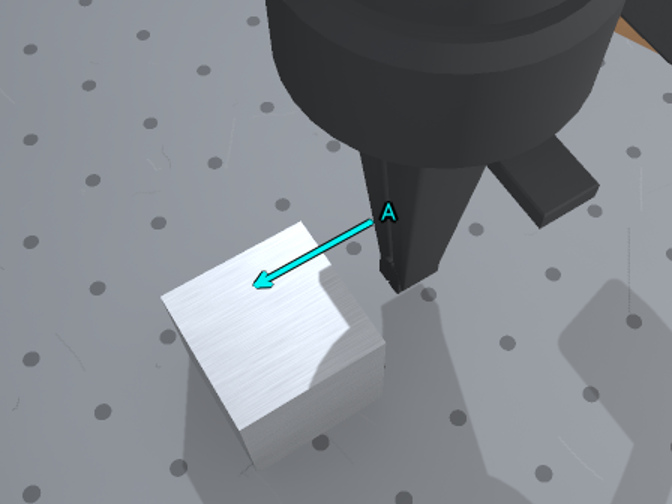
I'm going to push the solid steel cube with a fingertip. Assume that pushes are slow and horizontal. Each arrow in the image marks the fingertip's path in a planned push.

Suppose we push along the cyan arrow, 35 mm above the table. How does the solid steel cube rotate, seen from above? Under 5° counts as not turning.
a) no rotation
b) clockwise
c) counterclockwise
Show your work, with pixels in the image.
The push goes from [370, 222] to [256, 284].
In the image, it goes mostly left.
The center of mass is at [278, 350]. Projected to the push's height, it's at [276, 339].
The push's line passes above the center of mass.
Pushing left, above the center of mass, turns it counterclockwise.
Answer: c
